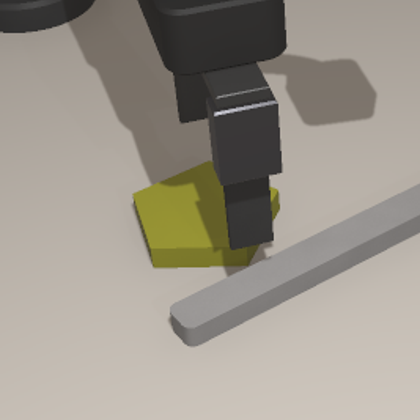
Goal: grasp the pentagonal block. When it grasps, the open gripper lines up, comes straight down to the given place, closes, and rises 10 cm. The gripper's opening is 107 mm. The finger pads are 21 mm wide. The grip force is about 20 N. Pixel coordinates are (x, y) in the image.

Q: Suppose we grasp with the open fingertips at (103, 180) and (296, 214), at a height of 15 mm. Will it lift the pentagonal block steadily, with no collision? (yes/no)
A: no
